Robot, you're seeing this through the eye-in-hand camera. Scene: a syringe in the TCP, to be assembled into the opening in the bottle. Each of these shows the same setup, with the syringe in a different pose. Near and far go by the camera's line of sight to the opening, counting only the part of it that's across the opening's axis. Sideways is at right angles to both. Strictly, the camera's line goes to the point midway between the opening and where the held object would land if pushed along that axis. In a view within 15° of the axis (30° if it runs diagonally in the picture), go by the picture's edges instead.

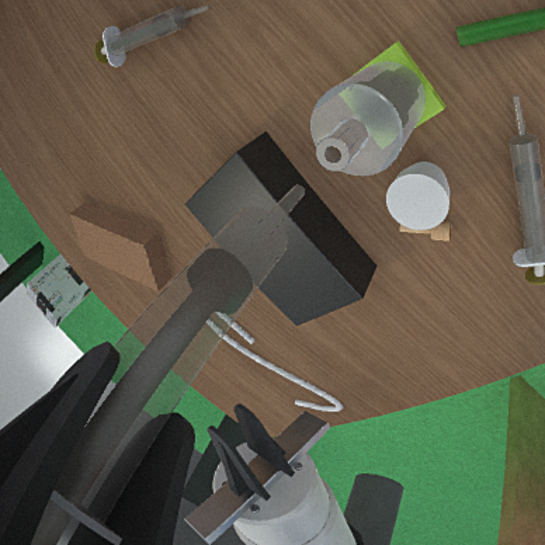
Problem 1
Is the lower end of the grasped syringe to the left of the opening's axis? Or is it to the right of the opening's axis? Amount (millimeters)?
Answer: 0.0 mm

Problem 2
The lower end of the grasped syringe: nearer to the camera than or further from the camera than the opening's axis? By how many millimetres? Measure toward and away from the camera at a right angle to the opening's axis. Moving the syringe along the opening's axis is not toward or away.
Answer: 0.0 mm

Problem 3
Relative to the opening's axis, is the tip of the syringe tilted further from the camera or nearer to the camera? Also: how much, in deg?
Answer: 0 deg
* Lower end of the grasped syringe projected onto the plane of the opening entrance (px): [332, 154]
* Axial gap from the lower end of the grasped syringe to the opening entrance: 27.7 mm

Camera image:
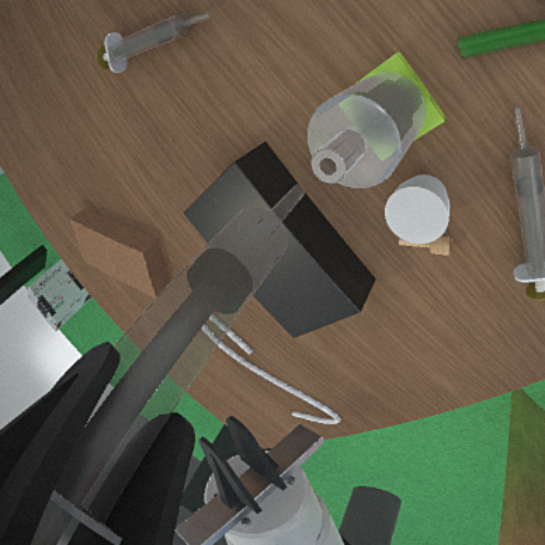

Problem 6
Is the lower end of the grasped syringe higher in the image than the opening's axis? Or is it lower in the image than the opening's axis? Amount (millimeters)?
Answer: Higher, 1.0 mm

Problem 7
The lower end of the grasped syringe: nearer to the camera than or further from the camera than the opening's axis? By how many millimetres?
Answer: Nearer, 1.7 mm
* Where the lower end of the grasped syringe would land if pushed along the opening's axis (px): [329, 161]
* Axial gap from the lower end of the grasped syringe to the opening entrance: 23.2 mm

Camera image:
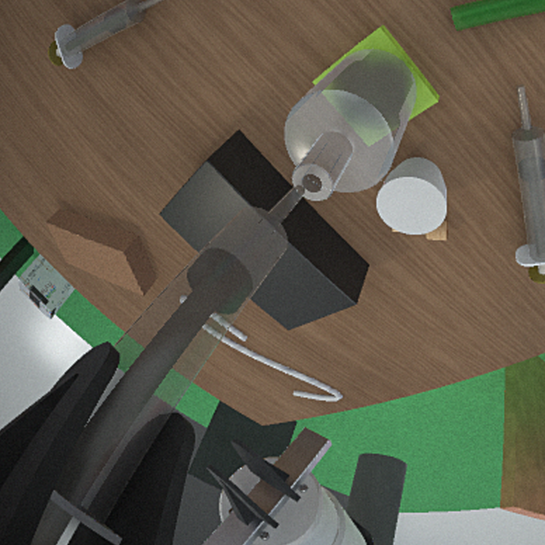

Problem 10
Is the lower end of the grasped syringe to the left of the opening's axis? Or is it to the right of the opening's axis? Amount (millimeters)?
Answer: Left, 2.0 mm

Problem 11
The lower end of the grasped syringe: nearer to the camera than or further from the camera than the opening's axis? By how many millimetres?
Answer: Further, 3.6 mm

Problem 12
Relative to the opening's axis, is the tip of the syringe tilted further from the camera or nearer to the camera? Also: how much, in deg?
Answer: Further, 3 deg
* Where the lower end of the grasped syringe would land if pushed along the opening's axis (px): [301, 187]
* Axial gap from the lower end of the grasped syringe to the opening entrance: 1.6 mm

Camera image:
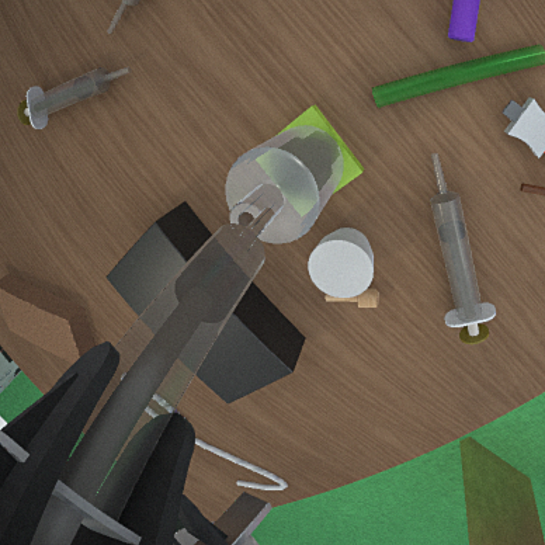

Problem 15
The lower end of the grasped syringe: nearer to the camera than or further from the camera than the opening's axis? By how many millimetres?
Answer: Nearer, 11.4 mm

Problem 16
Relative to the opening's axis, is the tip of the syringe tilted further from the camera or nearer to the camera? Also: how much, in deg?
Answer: Nearer, 3 deg
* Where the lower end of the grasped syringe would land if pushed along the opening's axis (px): [273, 207]
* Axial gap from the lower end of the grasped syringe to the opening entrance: 5.2 mm

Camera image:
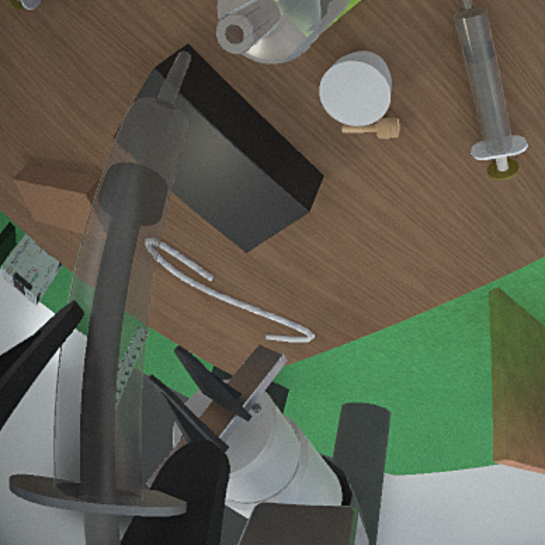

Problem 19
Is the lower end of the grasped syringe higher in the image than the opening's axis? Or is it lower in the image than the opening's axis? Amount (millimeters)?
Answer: Higher, 3.3 mm

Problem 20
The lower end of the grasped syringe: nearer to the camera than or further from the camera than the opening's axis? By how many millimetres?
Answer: Further, 4.1 mm

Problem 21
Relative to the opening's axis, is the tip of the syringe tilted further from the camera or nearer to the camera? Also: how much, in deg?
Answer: Further, 2 deg
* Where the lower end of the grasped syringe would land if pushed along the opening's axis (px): [219, 32]
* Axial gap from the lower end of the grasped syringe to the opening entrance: 19.9 mm

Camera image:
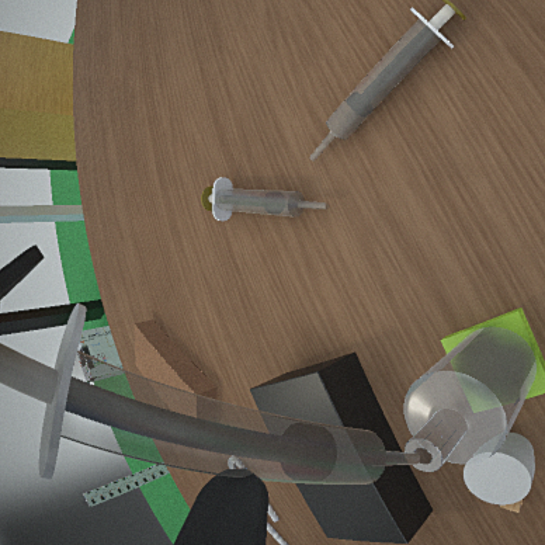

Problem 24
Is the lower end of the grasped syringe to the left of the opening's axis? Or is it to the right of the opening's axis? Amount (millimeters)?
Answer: Left, 1.2 mm

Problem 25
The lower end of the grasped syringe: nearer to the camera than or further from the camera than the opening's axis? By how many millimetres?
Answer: Further, 0.9 mm

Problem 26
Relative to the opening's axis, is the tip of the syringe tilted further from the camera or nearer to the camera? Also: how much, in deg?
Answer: Further, 20 deg
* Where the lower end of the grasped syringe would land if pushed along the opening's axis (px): [418, 455]
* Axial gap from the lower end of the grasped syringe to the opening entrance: 2.1 mm

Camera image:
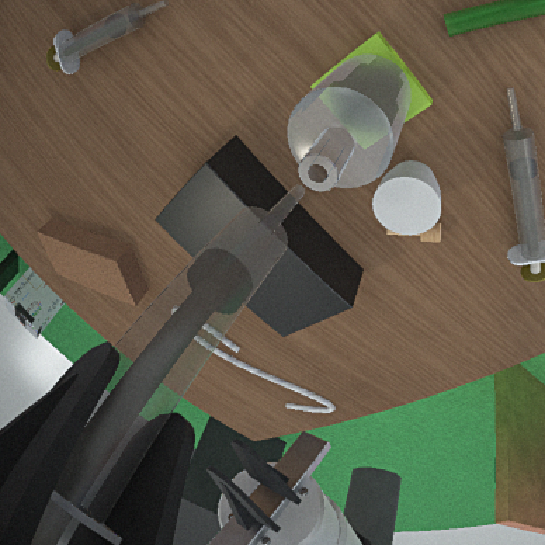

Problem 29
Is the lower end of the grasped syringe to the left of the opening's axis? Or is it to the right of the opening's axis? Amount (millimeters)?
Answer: Left, 1.9 mm

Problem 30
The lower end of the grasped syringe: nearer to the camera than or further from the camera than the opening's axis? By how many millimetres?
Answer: Further, 3.7 mm
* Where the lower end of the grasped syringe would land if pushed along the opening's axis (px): [307, 178]
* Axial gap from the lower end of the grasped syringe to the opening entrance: 7.3 mm

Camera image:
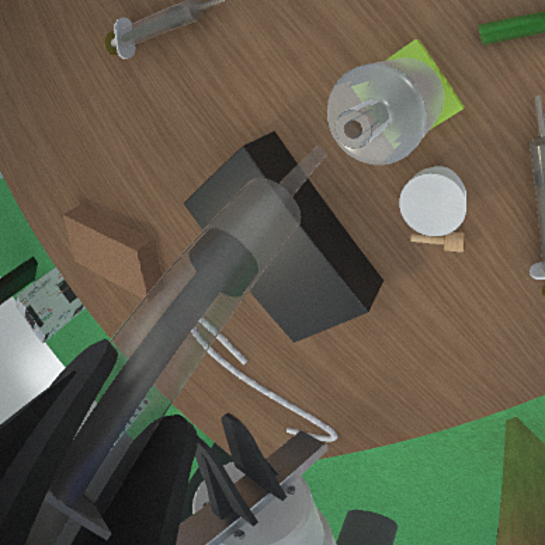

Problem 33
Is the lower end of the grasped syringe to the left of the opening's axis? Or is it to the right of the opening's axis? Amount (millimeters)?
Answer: Left, 0.1 mm

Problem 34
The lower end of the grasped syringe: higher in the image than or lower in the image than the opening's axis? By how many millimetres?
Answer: Lower, 0.3 mm

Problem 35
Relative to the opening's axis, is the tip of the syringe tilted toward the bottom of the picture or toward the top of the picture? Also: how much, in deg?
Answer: Up, 16 deg
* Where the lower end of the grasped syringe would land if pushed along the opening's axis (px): [352, 130]
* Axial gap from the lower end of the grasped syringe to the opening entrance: 26.0 mm
